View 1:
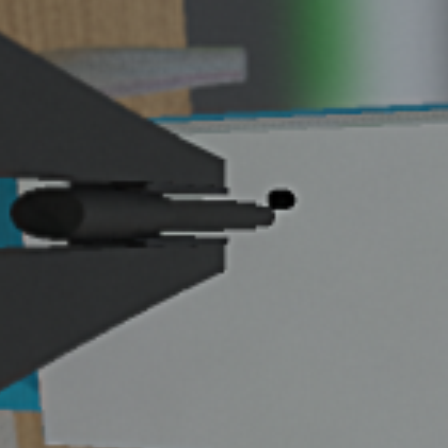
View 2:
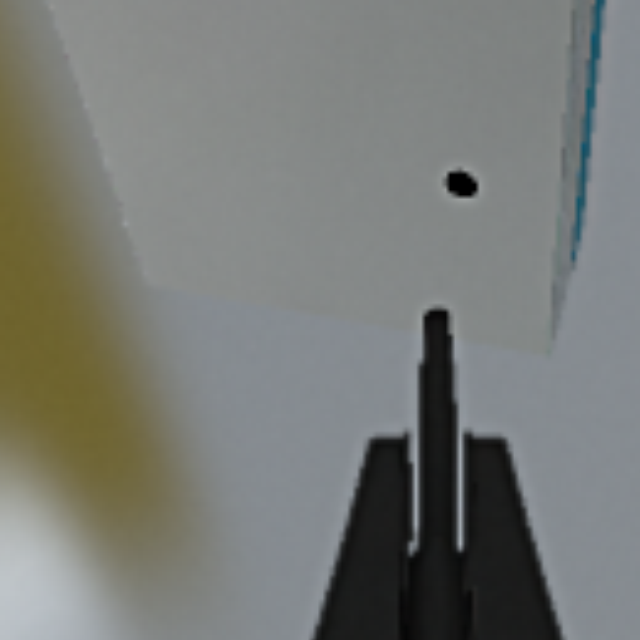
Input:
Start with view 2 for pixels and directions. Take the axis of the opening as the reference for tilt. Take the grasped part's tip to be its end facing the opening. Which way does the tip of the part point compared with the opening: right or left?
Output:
Left
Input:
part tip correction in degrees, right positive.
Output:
10
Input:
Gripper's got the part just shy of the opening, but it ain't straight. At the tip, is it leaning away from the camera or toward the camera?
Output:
Away
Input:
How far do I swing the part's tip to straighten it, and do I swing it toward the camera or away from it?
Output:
17°, toward the camera
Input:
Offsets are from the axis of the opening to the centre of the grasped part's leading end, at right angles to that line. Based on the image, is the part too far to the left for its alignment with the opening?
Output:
No
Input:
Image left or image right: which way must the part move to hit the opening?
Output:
Image left
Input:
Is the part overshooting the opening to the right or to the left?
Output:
right
